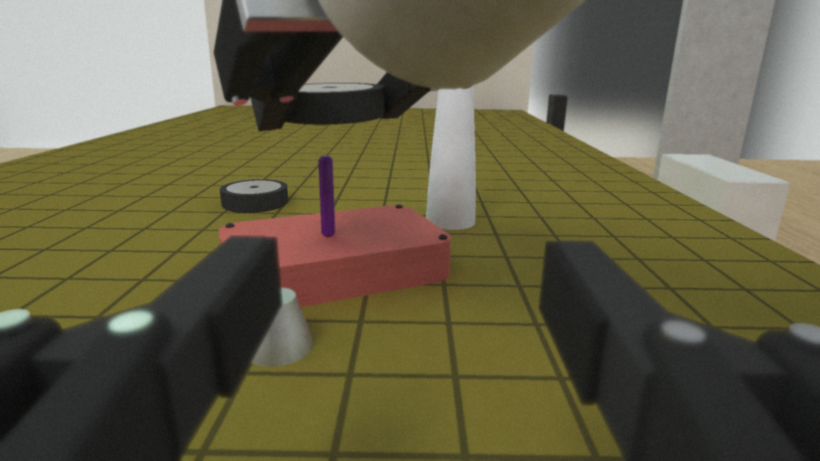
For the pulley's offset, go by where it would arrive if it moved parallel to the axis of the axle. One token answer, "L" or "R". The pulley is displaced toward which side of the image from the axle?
R

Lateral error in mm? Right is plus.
3 mm

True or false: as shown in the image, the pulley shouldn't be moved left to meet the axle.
False

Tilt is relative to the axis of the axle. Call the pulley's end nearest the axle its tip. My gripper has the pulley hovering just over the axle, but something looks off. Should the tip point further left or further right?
Further left.

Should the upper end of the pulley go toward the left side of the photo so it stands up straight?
No

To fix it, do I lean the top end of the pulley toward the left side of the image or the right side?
Right side
